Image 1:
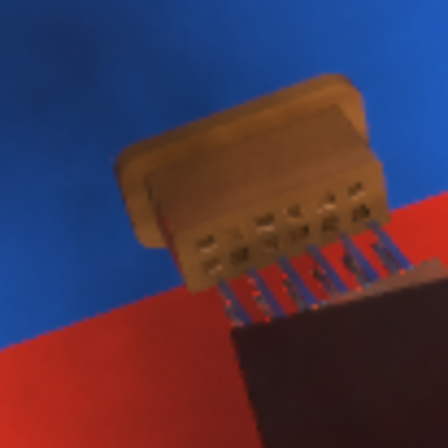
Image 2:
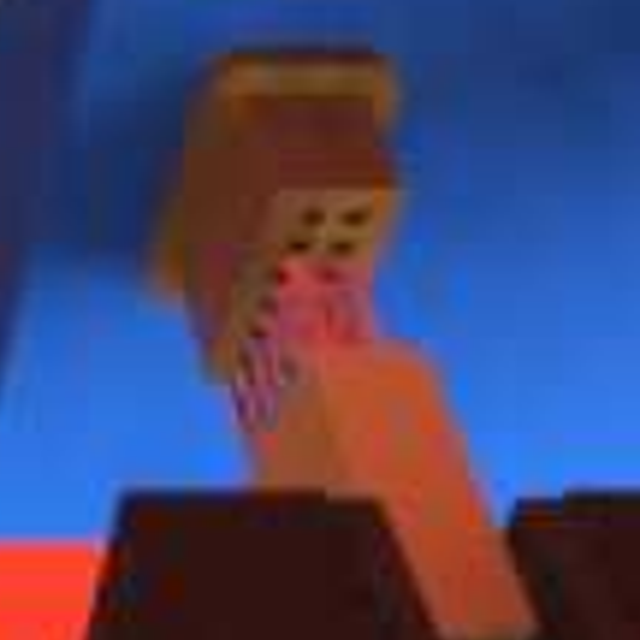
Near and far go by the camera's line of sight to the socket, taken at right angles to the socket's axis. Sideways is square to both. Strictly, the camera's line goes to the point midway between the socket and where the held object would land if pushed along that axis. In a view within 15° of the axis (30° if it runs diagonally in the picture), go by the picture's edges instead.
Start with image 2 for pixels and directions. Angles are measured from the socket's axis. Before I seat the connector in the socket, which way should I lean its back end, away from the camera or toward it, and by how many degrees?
Toward the camera, by 3 degrees.
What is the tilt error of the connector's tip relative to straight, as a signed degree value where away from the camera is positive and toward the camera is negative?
-3°
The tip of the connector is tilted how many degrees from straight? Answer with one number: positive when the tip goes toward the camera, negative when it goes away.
+3°
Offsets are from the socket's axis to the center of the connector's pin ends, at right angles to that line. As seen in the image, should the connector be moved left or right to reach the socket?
Right
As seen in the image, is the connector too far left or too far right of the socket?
Too far left
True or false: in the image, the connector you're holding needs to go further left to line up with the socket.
False
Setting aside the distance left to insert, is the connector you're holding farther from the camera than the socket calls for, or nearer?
Nearer
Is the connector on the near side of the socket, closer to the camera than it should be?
Yes
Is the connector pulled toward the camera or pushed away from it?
pulled
